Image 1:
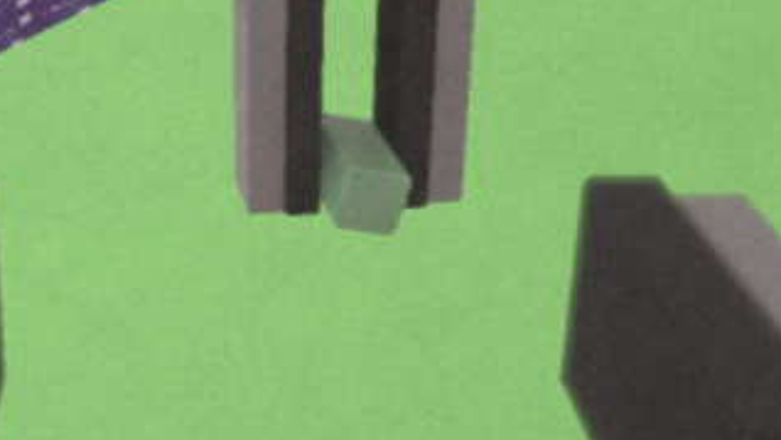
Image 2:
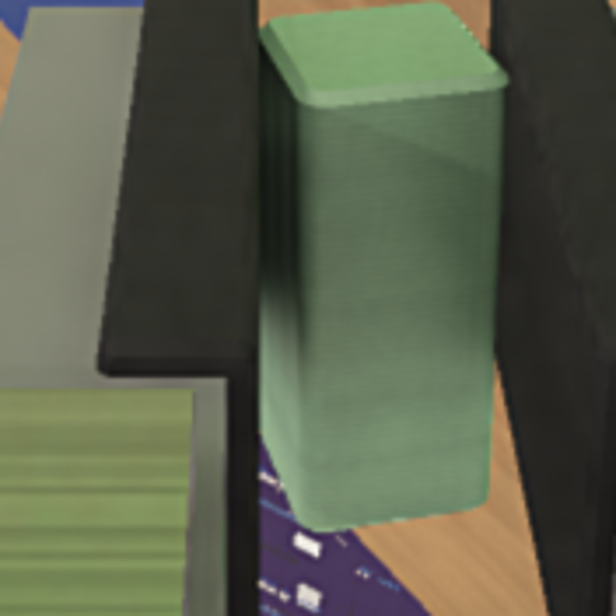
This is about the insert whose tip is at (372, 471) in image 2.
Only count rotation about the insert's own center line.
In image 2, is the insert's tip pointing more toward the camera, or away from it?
Away

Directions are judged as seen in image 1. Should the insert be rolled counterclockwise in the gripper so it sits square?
Yes

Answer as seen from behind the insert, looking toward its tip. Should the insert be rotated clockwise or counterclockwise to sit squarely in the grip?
Clockwise

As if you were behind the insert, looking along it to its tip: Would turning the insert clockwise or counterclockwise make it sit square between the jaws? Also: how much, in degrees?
Clockwise, 13°
